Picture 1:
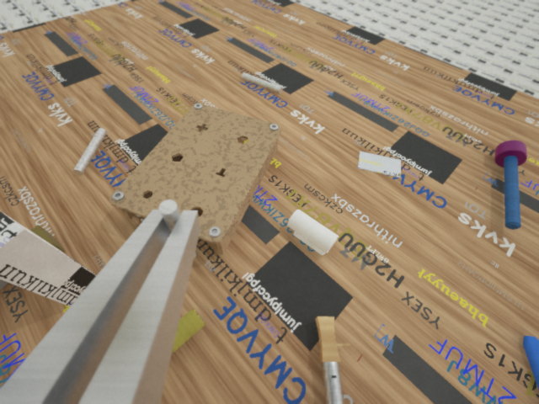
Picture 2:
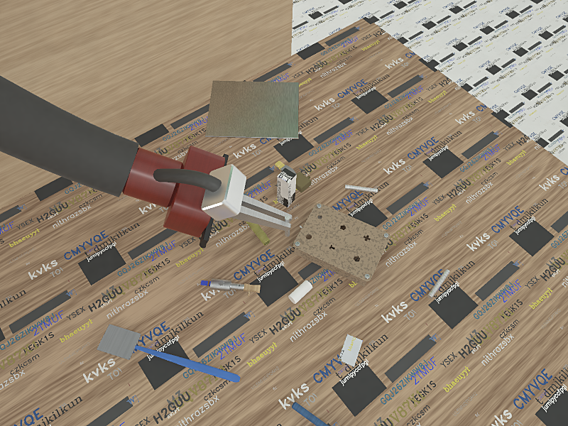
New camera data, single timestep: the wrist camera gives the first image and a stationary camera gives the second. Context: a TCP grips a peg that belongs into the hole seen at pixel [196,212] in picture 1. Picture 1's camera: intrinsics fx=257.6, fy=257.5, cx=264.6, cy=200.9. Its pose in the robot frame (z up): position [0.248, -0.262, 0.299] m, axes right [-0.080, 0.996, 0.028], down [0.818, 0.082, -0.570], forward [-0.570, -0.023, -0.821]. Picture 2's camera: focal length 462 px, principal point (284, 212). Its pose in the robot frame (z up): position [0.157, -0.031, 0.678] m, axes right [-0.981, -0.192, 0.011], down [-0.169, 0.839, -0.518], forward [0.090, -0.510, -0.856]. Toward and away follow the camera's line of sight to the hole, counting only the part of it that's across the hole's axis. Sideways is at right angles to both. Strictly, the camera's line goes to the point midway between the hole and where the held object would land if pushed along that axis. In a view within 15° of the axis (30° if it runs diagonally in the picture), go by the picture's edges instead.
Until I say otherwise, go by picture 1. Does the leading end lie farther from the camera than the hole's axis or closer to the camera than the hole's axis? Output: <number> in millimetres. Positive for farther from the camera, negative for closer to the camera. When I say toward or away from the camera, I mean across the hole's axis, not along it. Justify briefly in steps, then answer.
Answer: Picture 1: leading end at (189, 254), hole at (196, 212)
Picture 2: leading end at (287, 234), hole at (308, 236)
Let g be the gap along the axis, d the offset away from picture 1's camera, and s the offset to the right in picture 1
s ≈ -11.4 mm
In picture 1 it looks -19.0 mm out along the axis: 0.57 g + 0.82 d + 0.06 s = -19.0
In picture 2 it looks -26.4 mm across the axis (right is positive): 0.87 d + 0.49 s = -26.4
Solving: g = 2.3 mm, d = -23.9 mm
Answer: -23.9
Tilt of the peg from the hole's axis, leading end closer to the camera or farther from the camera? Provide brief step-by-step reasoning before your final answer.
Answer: If it were straight, the peg would be seen about 27° from end-on
It's seen about 25° from end-on
Its top leans 27 - 25 = 2° closer to the camera, so its leading end points farther from the camera
Answer: farther
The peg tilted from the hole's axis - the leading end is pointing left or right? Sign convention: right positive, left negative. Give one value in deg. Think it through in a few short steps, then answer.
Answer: Leading end at (189, 254)
30 mm back along its center line: (176, 225)
If it were straight, that would be at (173, 224)
The difference has a component of 2.3 px right
At about 2.66 px/mm, that's 2.3 / 2.66 = 0.9 mm
Its top leans asin(0.9 / 30) = 2° that way, so its leading end points left
Answer: -2
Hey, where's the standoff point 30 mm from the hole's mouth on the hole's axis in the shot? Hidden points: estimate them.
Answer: (183, 177)
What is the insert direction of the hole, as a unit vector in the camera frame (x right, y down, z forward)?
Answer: [-0.03, 0.57, 0.82]
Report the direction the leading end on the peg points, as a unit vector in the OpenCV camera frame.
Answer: [-0.07, 0.56, 0.83]
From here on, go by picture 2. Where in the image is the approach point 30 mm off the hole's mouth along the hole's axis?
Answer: (310, 224)
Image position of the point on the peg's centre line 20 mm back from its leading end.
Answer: (287, 227)
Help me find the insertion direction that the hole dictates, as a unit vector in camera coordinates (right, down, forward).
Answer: [-0.01, 0.52, 0.86]
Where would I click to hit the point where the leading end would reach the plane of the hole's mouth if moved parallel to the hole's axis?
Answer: (287, 235)
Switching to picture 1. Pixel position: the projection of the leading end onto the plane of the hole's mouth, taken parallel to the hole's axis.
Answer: (190, 256)
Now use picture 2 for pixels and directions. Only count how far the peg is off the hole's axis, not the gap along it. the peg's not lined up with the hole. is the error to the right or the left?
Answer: to the left
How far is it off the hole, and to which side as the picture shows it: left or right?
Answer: 26.5 mm to the left
